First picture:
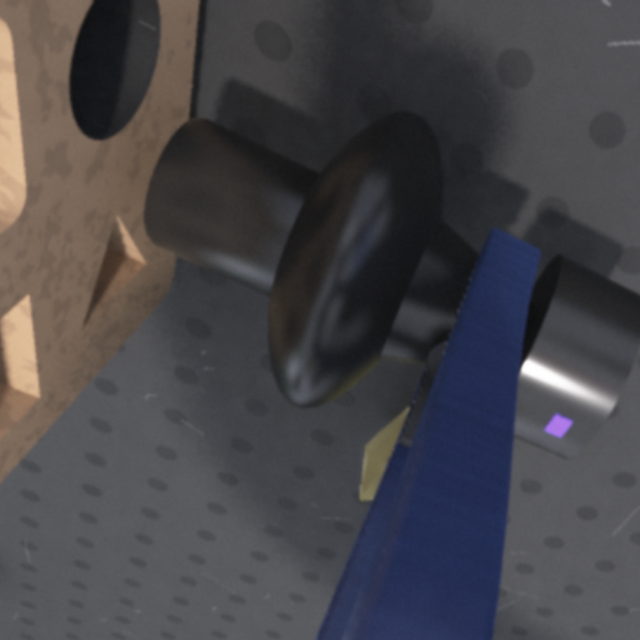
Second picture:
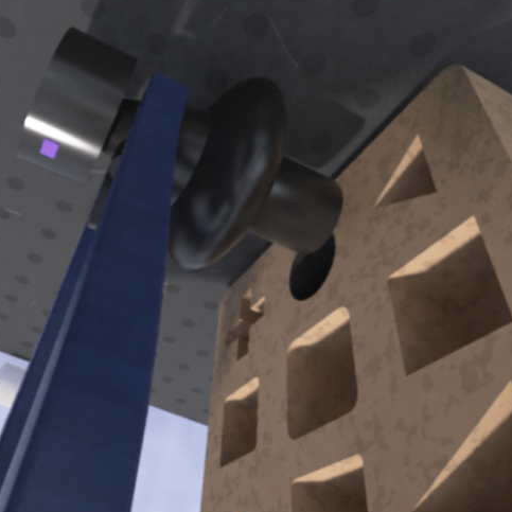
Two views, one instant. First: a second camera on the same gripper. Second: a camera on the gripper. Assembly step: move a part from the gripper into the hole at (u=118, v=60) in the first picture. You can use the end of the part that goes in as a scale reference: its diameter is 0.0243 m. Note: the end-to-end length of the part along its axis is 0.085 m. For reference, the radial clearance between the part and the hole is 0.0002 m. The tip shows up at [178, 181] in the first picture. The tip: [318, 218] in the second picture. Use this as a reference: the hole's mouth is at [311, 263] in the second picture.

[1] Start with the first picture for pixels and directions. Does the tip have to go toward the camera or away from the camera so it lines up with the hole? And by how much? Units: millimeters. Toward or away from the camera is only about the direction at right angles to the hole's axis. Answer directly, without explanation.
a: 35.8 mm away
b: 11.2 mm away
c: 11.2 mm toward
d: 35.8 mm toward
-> c
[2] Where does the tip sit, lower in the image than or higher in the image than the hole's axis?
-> Lower
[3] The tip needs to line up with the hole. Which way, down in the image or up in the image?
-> Up
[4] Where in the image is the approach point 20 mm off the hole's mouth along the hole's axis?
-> [246, 123]
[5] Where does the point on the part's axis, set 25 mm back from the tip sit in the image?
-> [314, 244]
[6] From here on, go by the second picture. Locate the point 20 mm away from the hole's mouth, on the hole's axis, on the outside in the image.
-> [258, 241]
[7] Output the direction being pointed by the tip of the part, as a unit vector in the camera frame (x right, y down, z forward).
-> [0.90, 0.38, 0.23]
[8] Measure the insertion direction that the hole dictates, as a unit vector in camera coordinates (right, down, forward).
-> [0.90, 0.38, 0.23]
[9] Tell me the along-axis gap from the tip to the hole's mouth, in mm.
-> 9.8
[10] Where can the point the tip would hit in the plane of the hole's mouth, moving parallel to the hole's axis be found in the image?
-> [345, 230]
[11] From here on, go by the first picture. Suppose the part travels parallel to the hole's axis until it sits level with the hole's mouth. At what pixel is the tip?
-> [121, 155]
